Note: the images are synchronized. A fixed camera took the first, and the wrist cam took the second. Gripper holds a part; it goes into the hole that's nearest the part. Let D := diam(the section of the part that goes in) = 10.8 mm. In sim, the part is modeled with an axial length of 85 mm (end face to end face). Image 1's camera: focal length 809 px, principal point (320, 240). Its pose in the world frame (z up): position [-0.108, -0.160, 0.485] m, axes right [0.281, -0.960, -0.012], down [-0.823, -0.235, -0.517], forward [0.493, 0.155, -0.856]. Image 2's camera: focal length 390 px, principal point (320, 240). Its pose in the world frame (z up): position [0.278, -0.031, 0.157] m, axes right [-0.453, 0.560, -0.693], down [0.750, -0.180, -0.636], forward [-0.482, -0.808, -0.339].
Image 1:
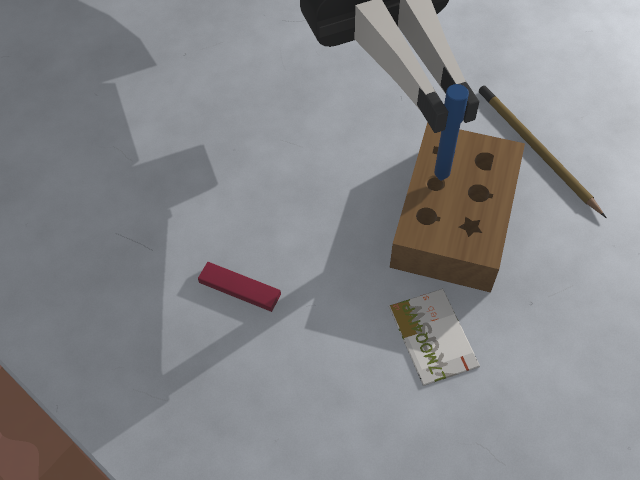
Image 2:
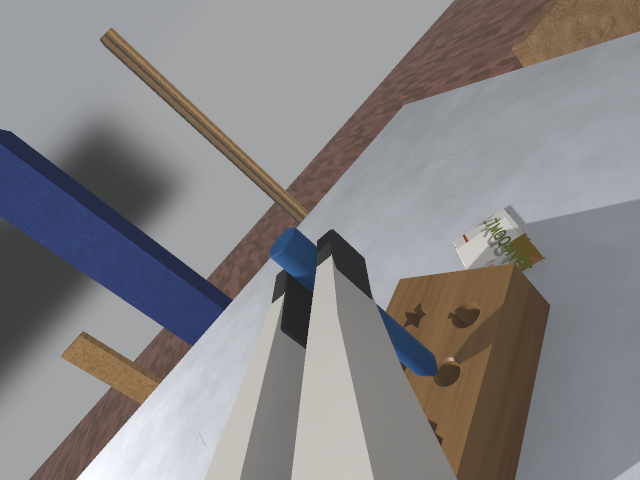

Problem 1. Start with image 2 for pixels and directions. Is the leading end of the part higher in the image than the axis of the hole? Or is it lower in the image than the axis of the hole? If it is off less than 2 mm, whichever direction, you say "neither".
Lower
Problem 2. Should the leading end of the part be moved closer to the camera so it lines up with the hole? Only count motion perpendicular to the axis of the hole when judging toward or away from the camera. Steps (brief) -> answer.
Image 2: leading end at (433, 371), hole at (447, 371)
Image 1: leading end at (441, 178), hole at (435, 183)
Let g be the gap along the axis, d the offset away from image 2's camera, and s the offset downward in image 2
s ≈ 3.6 mm
In image 2 it looks 3.8 mm out along the axis: 0.71 g + 0.71 d - 0.01 s = 3.8
In image 1 it looks 4.2 mm out along the axis: 0.58 g - 0.42 d + 0.69 s = 4.2
Solving: g = 4.0 mm, d = 1.4 mm
So: Yes
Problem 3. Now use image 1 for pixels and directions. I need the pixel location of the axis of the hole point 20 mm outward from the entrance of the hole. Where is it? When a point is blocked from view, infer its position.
(438, 165)
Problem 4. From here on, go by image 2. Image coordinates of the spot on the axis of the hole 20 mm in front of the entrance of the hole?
(417, 345)
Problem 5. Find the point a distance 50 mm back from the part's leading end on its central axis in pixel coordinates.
(352, 302)
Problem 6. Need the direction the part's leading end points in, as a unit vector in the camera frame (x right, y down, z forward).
[0.70, 0.63, 0.35]
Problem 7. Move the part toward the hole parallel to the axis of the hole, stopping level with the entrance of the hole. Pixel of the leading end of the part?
(439, 376)
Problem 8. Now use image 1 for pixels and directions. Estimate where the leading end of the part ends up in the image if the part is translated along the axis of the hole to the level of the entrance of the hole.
(440, 181)
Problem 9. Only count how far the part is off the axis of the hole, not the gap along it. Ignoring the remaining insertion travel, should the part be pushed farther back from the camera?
No.
